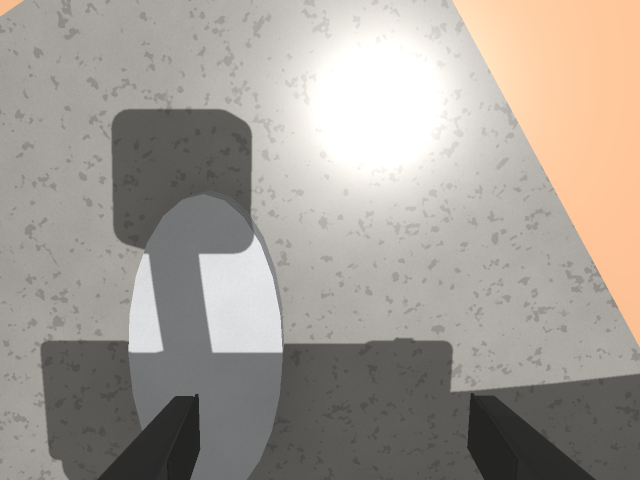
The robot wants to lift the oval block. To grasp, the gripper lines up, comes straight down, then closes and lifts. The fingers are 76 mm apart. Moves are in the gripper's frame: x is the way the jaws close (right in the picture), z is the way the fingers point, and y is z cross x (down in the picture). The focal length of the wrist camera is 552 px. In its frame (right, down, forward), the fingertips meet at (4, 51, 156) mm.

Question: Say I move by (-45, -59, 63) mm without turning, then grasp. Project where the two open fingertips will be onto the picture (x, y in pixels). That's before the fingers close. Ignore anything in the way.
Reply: (103, 189) and (308, 191)

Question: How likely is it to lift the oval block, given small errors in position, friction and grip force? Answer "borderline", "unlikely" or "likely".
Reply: unlikely

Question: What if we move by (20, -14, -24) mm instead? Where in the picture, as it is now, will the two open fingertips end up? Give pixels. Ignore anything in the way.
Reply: (264, 416) and (584, 415)

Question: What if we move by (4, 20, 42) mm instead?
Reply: (234, 413) and (443, 412)

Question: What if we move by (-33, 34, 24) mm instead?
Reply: (116, 479) and (345, 477)

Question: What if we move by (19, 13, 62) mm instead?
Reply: (277, 372) and (468, 372)

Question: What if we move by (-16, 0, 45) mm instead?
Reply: (176, 358) and (387, 358)

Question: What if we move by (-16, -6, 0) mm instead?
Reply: (139, 403) and (412, 402)
